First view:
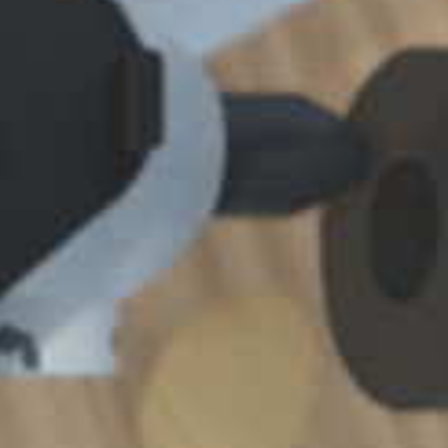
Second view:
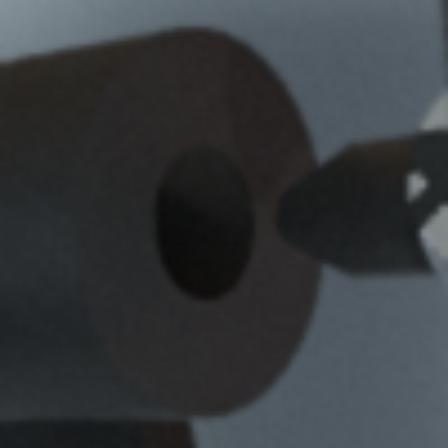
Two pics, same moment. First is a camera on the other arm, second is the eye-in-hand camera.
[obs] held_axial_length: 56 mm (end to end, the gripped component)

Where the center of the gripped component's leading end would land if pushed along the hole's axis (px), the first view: (399, 156)
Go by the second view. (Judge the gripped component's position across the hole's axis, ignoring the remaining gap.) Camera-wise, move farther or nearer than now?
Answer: Nearer
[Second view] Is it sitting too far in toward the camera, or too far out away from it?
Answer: Too far out away from it
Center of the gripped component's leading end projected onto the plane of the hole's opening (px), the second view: (256, 221)
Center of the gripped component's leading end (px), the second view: (294, 217)
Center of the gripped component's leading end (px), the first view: (359, 156)
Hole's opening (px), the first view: (402, 230)
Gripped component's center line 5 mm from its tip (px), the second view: (390, 208)
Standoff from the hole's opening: 2.1 mm
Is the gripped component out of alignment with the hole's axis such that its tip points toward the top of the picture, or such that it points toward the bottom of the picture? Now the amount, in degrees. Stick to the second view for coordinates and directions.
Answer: 0°
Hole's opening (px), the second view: (205, 223)
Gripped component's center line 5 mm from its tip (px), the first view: (266, 155)
